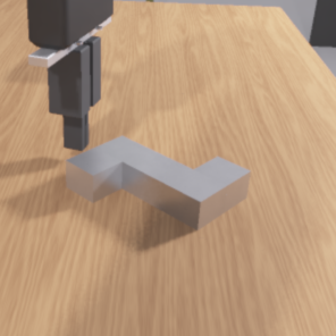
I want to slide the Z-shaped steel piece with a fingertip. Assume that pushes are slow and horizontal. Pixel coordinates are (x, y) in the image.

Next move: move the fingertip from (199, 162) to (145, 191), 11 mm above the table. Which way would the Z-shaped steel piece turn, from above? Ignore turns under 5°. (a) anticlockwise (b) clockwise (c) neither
b
